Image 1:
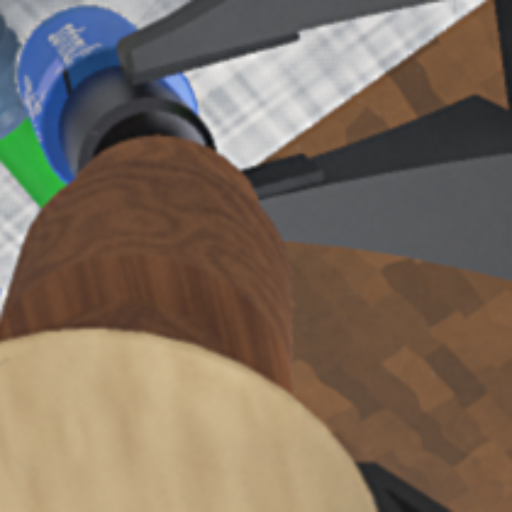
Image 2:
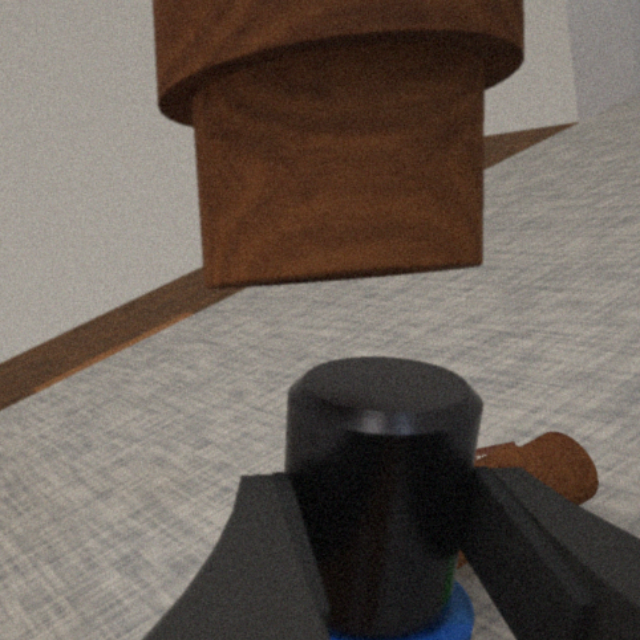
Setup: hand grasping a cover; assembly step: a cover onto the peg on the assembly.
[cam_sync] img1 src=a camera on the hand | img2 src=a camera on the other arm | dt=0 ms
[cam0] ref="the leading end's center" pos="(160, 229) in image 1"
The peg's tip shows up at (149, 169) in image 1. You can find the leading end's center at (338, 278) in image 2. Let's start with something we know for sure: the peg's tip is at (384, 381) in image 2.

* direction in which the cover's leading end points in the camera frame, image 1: [0.22, -0.42, 0.88]
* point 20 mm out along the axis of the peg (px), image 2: (400, 223)
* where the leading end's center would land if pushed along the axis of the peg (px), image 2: (331, 378)
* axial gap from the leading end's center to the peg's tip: 13.3 mm
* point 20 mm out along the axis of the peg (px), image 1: (171, 202)
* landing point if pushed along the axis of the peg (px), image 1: (146, 206)
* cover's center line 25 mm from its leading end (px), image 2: (331, 61)

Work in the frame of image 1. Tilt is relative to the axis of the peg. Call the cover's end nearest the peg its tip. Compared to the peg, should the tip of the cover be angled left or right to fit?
Left.

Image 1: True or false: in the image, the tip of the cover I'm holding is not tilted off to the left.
True
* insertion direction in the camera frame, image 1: [-0.02, -0.32, 0.95]

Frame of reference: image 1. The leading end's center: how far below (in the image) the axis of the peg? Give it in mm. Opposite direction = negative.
6.8

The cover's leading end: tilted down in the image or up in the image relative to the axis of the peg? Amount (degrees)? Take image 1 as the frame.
up, 7°

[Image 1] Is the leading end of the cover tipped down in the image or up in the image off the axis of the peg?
up
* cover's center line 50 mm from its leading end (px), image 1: (137, 379)

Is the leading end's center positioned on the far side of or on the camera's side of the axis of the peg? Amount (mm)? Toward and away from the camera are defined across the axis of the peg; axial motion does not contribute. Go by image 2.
far side, 0.3 mm

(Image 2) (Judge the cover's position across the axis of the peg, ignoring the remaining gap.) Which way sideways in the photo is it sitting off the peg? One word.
left
